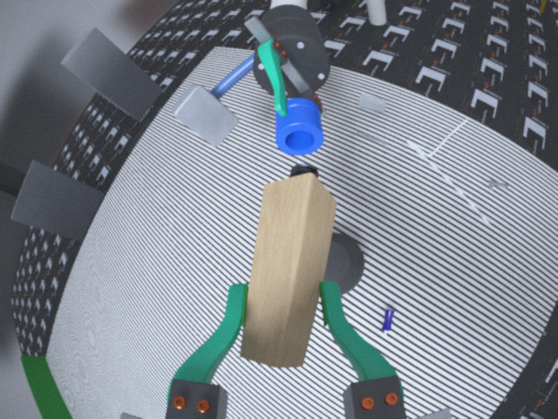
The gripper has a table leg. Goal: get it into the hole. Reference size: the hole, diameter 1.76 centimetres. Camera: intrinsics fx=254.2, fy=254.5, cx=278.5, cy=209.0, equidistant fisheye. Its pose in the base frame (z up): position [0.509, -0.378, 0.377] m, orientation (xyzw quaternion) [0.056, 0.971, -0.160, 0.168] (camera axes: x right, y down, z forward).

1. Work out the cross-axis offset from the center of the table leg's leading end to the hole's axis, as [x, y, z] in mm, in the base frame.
[1.0, -0.3, 2.1]

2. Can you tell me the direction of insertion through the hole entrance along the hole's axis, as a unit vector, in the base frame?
[0.01, -0.99, -0.14]

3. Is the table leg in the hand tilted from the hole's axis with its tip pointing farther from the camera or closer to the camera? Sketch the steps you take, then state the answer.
If it were straight, the table leg would be seen about 55° from end-on
It's seen about 54° from end-on
Its tail end leans 55 - 54 = 1° closer to the camera, so its tip points farther from the camera
Answer: Farther

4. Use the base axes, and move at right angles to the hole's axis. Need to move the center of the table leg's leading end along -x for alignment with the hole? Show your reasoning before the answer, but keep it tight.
Move right ≈ -1.4 mm, along [-0.97, 0.03, -0.23]
Move farther from the camera ≈ -1.8 mm, along [0.23, 0.14, -0.96]
x: -1.4 × -0.97 + -1.8 × 0.23 = 0.9 mm
Answer: No

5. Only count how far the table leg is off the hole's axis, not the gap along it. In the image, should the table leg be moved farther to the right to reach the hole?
No

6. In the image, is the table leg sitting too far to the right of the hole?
Yes

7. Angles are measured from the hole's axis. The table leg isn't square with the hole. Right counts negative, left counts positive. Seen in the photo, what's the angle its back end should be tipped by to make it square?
-11°

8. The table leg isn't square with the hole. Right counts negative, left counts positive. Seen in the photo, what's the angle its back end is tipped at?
11°

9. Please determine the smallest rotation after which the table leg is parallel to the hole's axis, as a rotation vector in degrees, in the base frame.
[-4, -1, 10]

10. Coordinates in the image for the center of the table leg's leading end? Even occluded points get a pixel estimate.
(304, 171)

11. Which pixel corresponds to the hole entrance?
(299, 140)

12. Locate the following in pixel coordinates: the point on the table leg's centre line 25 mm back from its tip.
(298, 211)

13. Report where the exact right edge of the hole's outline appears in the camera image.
(314, 139)

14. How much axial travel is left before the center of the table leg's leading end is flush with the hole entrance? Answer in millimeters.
21.4 mm

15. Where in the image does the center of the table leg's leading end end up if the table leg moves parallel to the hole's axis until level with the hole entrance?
(302, 142)

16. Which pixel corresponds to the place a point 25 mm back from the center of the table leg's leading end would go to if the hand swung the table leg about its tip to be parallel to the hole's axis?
(307, 212)

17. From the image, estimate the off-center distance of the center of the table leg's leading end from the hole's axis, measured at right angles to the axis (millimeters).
2.3
